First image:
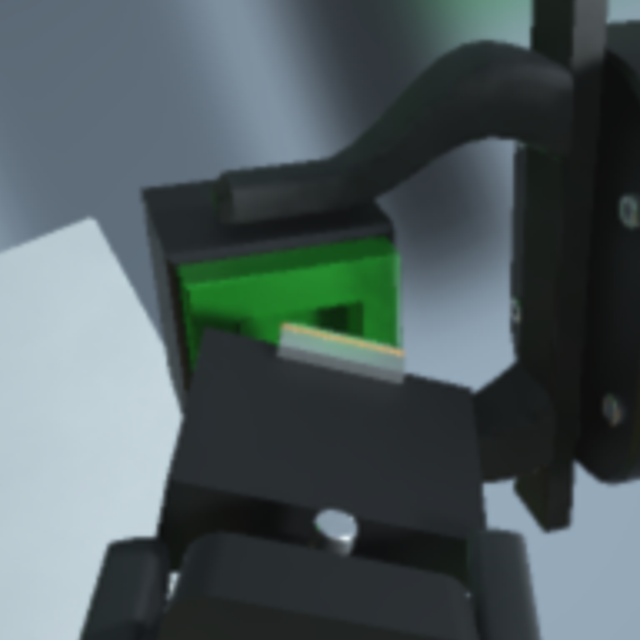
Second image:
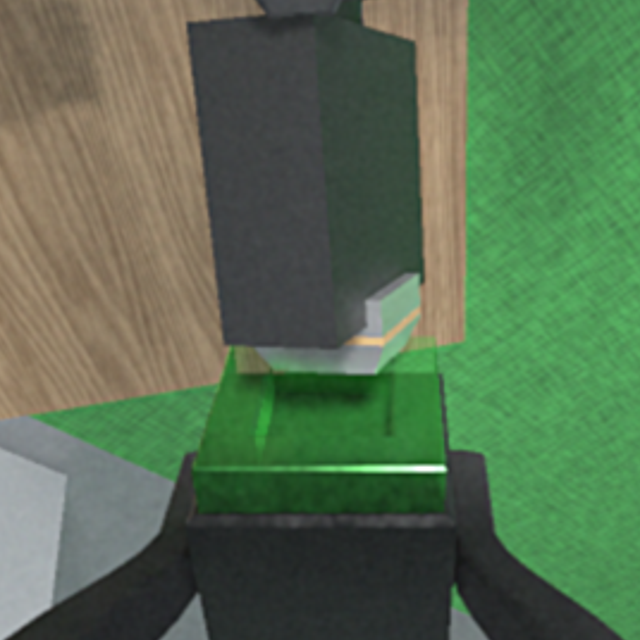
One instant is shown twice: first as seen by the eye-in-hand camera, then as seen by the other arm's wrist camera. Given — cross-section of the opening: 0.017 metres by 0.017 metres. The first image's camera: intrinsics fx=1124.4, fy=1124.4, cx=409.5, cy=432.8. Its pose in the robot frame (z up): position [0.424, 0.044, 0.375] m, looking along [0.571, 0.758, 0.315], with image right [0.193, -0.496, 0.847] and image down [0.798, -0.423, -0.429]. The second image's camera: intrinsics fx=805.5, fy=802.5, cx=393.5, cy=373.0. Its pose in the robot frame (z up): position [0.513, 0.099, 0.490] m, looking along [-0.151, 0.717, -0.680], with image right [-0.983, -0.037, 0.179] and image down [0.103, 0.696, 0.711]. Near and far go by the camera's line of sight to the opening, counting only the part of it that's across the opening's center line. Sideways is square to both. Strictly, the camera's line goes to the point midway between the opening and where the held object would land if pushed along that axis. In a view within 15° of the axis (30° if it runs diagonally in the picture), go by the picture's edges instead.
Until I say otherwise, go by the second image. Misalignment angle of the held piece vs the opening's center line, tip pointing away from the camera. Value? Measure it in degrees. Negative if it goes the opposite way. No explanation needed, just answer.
-17

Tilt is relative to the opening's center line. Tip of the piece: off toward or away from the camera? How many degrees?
Toward, 17°

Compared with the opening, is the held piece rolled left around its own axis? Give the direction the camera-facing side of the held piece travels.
yes

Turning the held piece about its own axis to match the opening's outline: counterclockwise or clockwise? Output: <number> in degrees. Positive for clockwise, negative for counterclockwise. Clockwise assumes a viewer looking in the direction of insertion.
-16

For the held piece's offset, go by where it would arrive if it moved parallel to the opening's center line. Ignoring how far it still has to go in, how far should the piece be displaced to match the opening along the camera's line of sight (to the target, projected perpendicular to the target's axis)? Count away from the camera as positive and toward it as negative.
+2 mm

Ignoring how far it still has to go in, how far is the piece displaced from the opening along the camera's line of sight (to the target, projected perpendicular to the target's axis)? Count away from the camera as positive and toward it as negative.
-2 mm

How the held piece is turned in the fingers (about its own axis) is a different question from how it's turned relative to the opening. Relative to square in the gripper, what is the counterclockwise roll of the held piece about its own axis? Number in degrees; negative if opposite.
-16

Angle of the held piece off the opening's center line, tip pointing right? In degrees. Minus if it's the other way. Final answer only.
1
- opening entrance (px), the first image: x=303, y=367
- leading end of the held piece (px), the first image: x=330, y=373
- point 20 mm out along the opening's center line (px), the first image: x=340, y=437
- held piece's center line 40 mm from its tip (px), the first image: x=317, y=568
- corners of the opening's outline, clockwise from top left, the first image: x=239, y=323, x=358, y=304, x=363, y=407, x=251, y=428
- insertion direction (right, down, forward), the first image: [-0.31, -0.50, 0.81]
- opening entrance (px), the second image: x=327, y=393
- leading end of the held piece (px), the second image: x=342, y=357
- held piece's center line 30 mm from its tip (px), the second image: x=324, y=107
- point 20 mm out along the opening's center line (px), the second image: x=319, y=258
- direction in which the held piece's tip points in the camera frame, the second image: [0.05, 0.95, 0.30]
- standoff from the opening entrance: 7 mm
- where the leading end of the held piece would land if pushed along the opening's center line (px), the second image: x=344, y=403
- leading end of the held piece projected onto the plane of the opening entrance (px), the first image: x=317, y=350

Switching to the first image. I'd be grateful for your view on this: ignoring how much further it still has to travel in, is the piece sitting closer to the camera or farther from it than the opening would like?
closer

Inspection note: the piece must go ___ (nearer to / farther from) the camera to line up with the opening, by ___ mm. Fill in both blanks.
Farther from, 1 mm

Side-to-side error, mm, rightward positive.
3 mm

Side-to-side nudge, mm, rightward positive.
-3 mm
